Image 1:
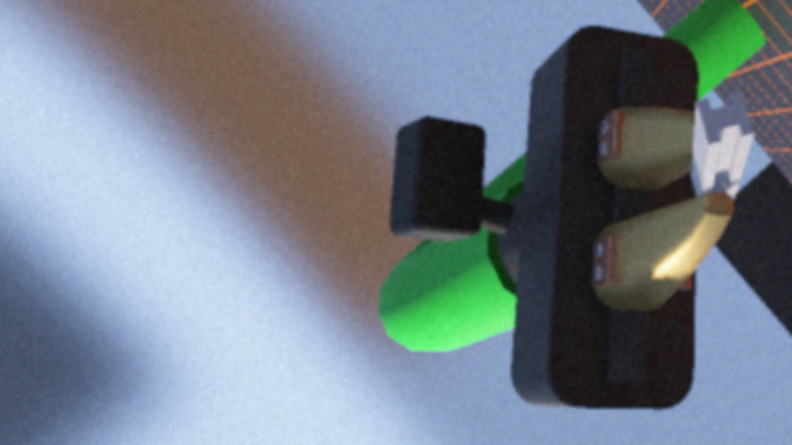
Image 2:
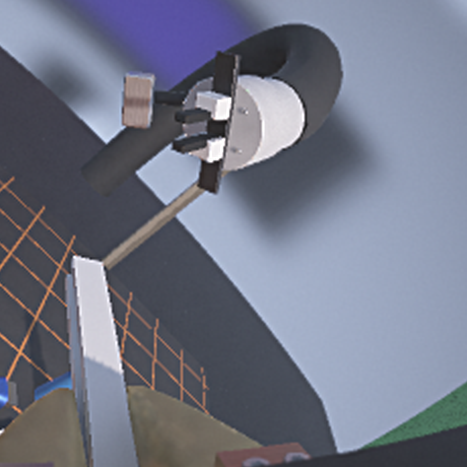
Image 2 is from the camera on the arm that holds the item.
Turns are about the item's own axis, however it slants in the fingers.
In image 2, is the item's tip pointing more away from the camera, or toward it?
away
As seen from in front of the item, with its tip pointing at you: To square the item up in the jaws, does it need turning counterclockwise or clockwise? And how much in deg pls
16° clockwise
